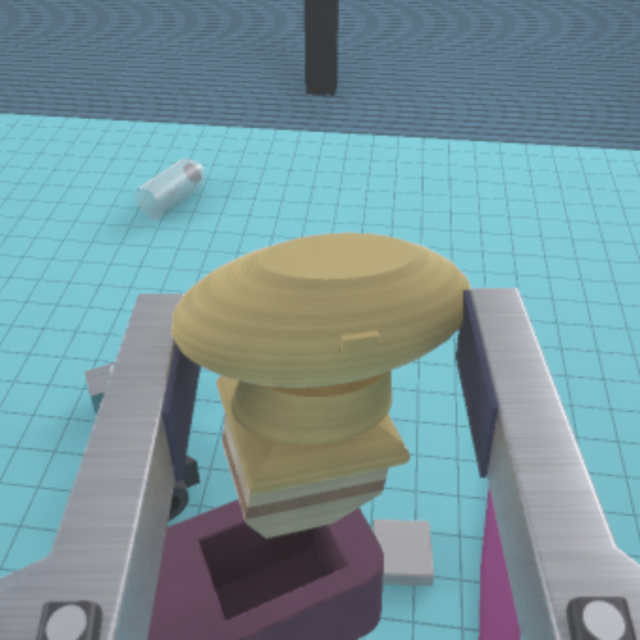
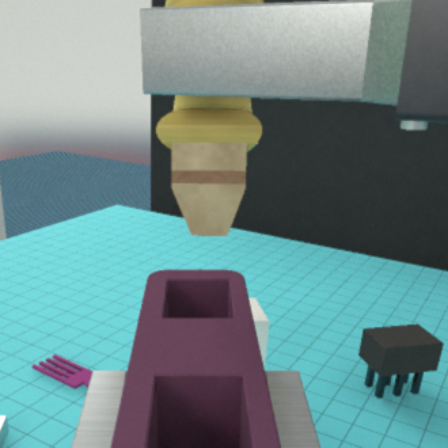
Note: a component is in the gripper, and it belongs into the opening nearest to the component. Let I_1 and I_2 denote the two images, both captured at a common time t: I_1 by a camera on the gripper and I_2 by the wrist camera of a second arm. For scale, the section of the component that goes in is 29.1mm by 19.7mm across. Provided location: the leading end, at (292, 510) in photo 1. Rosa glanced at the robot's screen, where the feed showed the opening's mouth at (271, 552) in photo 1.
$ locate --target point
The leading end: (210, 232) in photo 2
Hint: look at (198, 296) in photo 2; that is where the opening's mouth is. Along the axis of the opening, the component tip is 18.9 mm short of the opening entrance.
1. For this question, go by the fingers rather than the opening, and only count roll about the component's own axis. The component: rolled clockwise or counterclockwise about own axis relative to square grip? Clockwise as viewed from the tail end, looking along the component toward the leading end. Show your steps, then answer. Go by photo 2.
Across its leading end, its midline runs from (193, 232) to (227, 233)
Square in the fingers, that would run from (195, 231) to (226, 233)
So it's rolled about 19° counterclockwise
Final answer: counterclockwise

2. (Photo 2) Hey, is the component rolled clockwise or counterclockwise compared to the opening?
clockwise

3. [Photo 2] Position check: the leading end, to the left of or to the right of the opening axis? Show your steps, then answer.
Leading end at (210, 232), opening at (198, 296)
Gap along the axis ≈ 18.9 mm
Pushed straight in, it lands at (210, 291)
Its miss has a component of 11.7 px right
Scale that way ≈ 3.23 px/mm
Offset = 11.7 / 3.23 = 3.6 mm
Final answer: right

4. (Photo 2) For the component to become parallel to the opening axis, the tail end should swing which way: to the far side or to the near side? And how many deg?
10 deg to the near side

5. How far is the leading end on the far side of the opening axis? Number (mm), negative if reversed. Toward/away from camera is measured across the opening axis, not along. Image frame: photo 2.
4.7

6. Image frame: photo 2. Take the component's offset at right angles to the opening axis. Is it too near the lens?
No
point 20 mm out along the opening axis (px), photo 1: (266, 501)
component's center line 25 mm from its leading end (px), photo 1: (307, 430)
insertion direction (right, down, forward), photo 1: [0.03, 0.83, 0.56]
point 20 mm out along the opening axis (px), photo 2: (198, 233)
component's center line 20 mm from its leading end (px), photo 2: (211, 163)
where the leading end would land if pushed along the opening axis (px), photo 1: (295, 558)

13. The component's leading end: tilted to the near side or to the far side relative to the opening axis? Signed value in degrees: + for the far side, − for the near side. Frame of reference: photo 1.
-3

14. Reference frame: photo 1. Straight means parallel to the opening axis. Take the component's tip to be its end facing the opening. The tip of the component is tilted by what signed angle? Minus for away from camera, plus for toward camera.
+3°
